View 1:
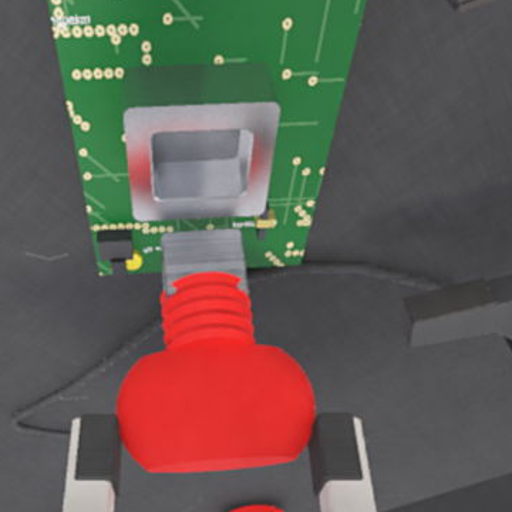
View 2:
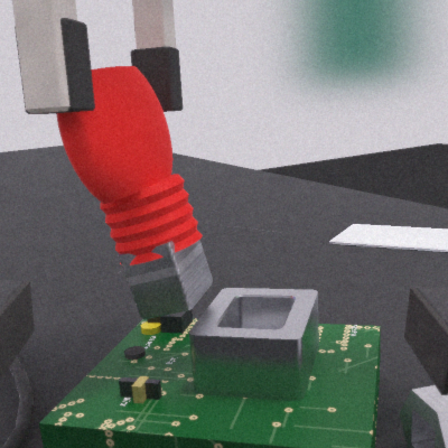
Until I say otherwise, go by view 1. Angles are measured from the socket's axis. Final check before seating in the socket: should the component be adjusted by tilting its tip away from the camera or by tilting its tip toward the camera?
It should be adjusted by tilting its tip 14° away from the camera.
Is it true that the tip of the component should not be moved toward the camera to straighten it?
Yes
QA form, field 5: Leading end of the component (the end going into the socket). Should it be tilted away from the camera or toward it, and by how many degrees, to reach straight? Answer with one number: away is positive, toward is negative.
14°
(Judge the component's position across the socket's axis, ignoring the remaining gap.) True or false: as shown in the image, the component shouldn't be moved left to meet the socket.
True
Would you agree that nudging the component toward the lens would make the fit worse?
No
